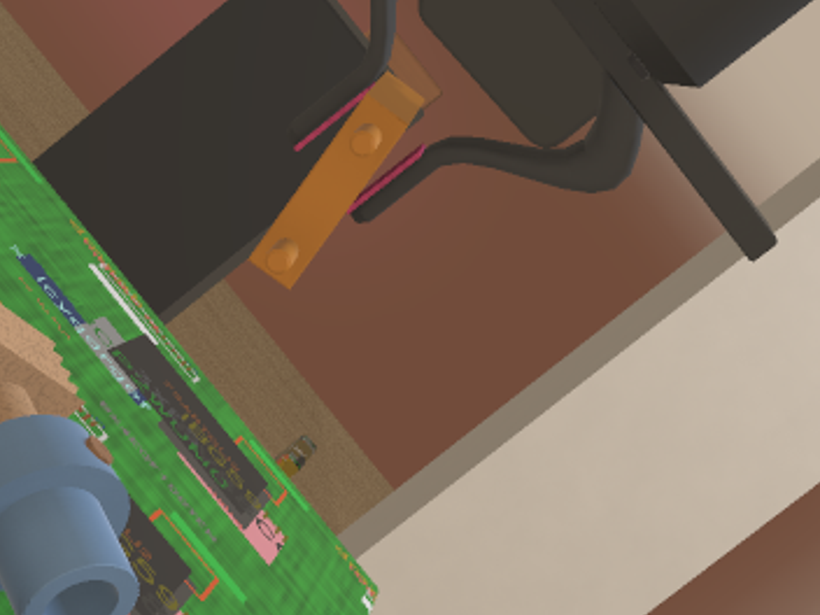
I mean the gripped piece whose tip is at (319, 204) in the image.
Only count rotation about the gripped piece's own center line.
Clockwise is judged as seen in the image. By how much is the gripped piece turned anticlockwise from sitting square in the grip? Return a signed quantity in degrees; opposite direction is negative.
15
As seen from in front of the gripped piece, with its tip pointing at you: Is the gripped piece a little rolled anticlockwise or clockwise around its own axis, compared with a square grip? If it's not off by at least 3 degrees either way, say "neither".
Anticlockwise
